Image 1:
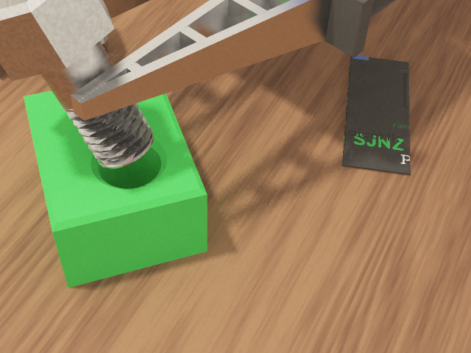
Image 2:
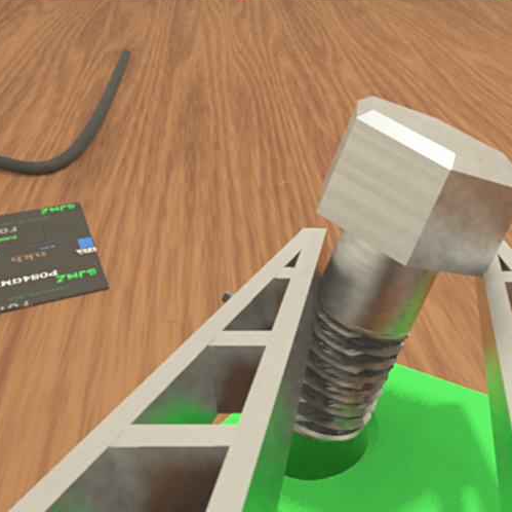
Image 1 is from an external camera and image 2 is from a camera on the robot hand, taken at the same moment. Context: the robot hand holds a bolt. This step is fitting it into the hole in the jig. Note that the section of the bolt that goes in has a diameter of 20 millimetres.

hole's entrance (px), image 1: (129, 160)
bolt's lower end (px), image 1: (127, 148)
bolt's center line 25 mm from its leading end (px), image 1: (88, 86)
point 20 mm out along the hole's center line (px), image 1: (123, 115)
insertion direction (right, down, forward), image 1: [-0.03, 0.66, 0.75]
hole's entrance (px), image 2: (317, 432)
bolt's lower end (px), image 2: (317, 411)
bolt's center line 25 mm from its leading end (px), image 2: (366, 303)
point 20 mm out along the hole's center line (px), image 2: (313, 351)
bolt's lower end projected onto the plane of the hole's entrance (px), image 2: (318, 432)
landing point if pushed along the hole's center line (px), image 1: (128, 160)

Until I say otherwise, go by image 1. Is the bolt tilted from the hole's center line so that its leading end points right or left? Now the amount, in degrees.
20.7° right

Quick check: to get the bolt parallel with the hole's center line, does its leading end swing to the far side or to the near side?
far side

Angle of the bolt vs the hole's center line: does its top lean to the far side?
yes

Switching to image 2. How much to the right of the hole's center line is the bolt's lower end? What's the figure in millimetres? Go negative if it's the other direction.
0.2

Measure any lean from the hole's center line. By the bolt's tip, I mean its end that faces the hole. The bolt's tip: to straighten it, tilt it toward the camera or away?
Away, by 6.2°.
